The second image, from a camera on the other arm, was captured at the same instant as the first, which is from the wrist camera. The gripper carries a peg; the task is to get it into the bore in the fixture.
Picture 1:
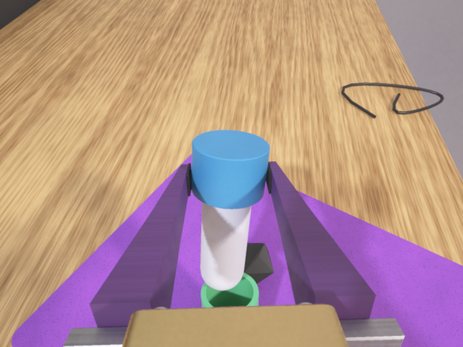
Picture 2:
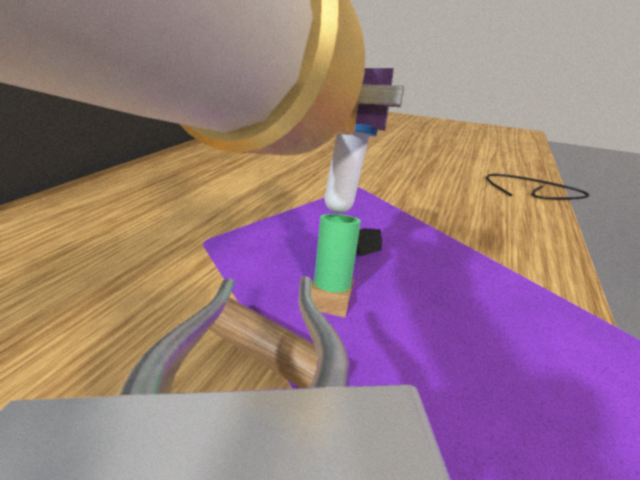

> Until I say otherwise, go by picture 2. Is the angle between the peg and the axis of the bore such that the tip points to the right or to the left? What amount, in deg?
Left, 5 degrees
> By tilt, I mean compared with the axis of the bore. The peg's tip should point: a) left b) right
b
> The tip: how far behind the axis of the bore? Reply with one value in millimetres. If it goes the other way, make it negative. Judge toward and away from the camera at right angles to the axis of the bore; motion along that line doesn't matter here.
4.4
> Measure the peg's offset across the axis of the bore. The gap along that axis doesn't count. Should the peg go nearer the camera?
Yes
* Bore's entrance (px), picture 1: [229, 291]
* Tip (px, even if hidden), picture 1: [221, 282]
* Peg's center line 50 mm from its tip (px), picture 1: [225, 219]
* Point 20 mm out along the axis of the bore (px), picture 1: [228, 268]
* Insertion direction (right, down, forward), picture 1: [0.03, 0.88, 0.47]
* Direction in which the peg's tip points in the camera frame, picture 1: [-0.06, 0.88, 0.47]
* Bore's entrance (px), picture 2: [340, 218]
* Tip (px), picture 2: [336, 212]
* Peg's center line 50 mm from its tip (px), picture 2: [348, 156]
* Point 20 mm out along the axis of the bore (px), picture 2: [343, 196]
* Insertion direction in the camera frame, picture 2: [-0.10, 0.94, 0.32]
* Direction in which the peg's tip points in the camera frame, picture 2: [-0.19, 0.92, 0.34]
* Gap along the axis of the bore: 4.5 mm
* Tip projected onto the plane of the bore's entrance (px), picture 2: [335, 216]
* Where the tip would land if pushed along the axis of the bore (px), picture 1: [221, 287]
